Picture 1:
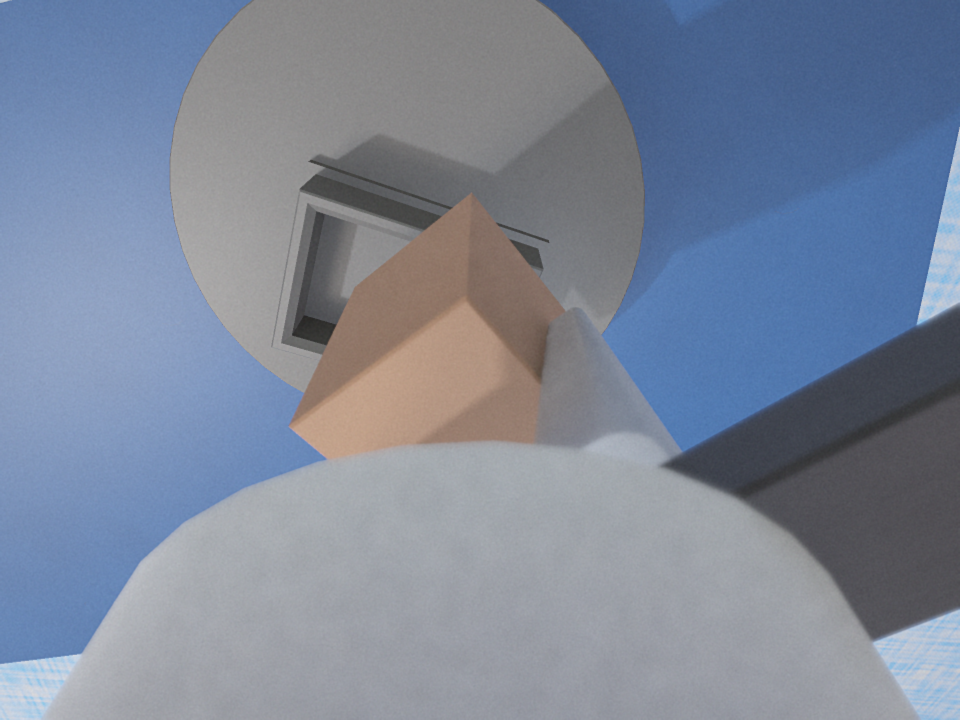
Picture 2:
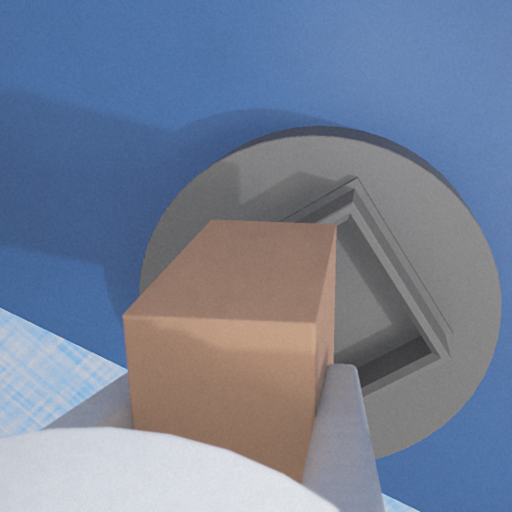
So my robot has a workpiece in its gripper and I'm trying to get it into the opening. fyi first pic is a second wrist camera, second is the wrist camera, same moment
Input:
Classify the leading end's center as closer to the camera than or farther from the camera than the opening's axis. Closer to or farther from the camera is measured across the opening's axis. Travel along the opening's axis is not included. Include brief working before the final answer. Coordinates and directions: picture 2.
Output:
Picture 2: leading end at [275, 305], opening at [342, 317]
Picture 1: leading end at [483, 322], opening at [401, 310]
Let g be the gap along the axis, d the offset away from picture 2's camera, and s the offset to the right in picture 2
s ≈ -17.1 mm
In picture 2 it looks -0.8 mm out along the axis: 0.49 g + 0.87 d + 0.11 s = -0.8
In picture 1 it looks -2.1 mm out along the axis: 0.45 g - 0.64 d + 0.62 s = -2.1
Solving: g = 11.5 mm, d = -5.2 mm
Final answer: Closer
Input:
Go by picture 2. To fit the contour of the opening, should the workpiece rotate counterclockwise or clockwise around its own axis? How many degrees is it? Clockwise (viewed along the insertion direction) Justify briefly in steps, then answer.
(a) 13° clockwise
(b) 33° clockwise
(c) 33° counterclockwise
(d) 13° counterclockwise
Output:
Across its leading end, its midline runs from [217, 303] to [332, 308]
Matched to the opening, that would run from [227, 331] to [324, 279]
So it's rolled about 33° clockwise
Final answer: c
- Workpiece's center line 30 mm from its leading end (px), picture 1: [484, 411]
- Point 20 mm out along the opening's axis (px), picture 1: [389, 356]
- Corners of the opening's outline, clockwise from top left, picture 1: [314, 213], [520, 280], [475, 392], [289, 339]
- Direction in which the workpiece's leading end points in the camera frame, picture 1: [0.00, -0.51, 0.86]
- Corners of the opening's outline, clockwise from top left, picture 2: [248, 277], [347, 221], [432, 356], [337, 403]
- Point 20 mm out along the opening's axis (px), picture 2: [337, 361]
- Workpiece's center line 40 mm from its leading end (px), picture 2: [230, 422]
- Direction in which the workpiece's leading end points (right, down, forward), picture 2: [0.03, -0.25, 0.97]
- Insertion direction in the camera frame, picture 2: [0.03, -0.25, 0.97]
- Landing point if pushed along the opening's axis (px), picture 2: [283, 284]
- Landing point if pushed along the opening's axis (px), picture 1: [482, 298]
